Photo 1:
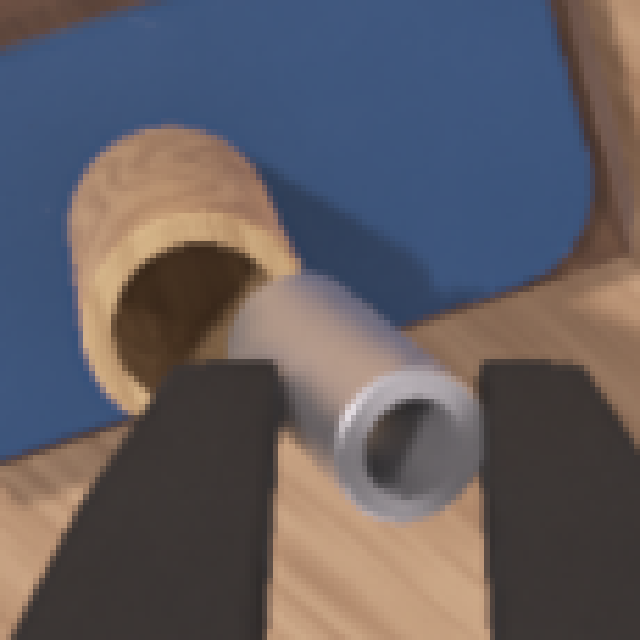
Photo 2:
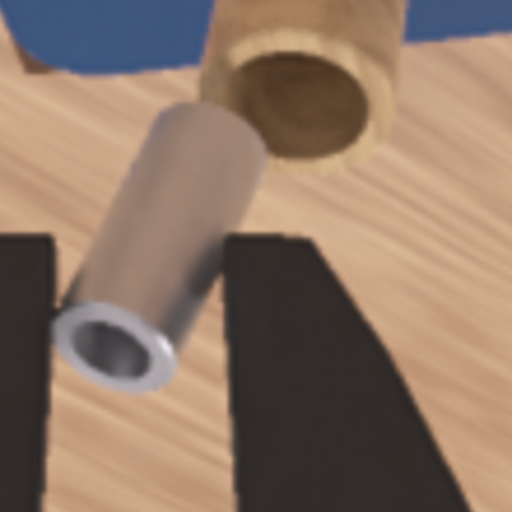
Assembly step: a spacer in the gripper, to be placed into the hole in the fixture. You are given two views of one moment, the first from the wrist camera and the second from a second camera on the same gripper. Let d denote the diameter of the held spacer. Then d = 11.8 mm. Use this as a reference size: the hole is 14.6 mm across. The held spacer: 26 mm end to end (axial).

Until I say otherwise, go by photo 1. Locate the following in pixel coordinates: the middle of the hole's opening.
(199, 325)

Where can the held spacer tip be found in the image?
(297, 343)

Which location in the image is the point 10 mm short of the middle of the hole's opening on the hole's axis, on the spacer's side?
(210, 364)

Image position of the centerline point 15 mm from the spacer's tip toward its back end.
(360, 400)

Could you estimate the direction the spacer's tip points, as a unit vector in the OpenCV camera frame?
[-0.35, -0.29, 0.89]

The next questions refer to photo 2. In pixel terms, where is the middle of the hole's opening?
(294, 107)

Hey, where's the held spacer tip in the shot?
(209, 147)

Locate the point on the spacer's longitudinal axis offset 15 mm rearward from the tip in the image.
(154, 259)

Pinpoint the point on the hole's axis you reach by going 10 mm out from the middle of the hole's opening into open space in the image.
(283, 180)

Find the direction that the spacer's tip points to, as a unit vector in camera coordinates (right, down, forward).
[0.35, -0.70, 0.62]

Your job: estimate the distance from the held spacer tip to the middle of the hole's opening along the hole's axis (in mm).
6.6

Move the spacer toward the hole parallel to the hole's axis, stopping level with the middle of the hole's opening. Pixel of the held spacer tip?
(218, 100)

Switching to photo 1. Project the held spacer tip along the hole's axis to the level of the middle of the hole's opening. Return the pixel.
(287, 318)

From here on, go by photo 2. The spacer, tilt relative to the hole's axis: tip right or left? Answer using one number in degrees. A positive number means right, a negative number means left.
11

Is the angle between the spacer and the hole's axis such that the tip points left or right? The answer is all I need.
Right

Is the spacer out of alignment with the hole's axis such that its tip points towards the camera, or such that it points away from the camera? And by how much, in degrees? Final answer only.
2° towards

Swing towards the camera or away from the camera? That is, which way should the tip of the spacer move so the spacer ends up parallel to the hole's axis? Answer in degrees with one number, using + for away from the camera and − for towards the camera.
2

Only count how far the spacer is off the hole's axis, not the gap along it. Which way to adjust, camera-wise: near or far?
Near.
